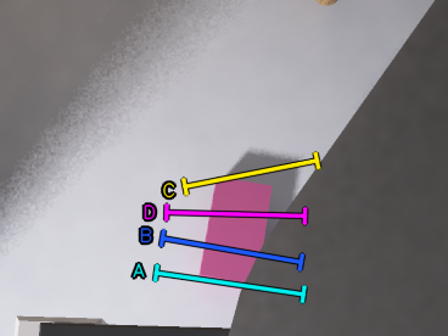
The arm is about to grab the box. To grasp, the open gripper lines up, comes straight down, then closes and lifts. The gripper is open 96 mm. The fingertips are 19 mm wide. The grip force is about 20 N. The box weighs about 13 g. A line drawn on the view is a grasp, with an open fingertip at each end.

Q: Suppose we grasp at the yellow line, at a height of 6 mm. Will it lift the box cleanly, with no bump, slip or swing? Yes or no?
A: No
